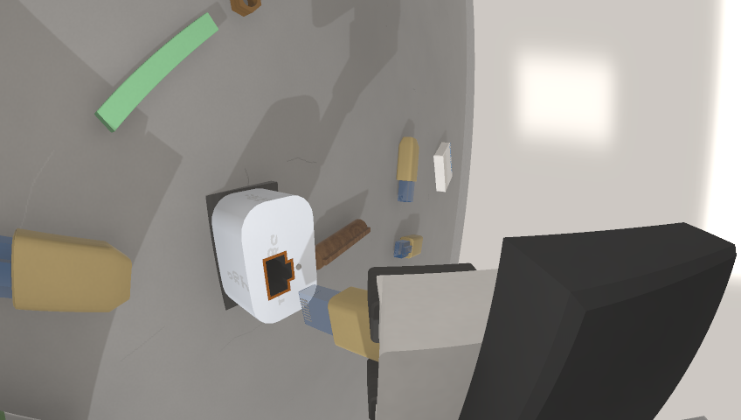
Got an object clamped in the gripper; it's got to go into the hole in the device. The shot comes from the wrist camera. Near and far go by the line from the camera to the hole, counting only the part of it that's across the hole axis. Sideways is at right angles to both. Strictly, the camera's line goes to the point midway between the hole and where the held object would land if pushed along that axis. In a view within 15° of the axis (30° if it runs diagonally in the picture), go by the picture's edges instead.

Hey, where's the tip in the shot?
x=309, y=304

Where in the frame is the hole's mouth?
x=277, y=275

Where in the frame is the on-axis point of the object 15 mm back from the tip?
x=343, y=316

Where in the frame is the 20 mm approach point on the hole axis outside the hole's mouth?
x=323, y=299

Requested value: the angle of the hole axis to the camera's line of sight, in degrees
42.1°

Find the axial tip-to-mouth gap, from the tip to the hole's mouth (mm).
6.1 mm

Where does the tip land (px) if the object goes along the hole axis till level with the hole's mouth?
x=296, y=297

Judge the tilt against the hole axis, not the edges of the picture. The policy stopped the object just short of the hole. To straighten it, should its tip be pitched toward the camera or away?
Its tip should be pitched toward the camera.

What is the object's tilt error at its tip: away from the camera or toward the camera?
The tip is off by 6.0° away from the camera.

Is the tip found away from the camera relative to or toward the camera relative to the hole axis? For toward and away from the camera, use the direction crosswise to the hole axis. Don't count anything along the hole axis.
away

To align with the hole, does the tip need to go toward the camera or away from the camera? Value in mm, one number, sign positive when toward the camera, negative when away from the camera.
12.1

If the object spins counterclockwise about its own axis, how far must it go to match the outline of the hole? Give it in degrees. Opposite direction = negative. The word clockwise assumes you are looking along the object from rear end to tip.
0.0
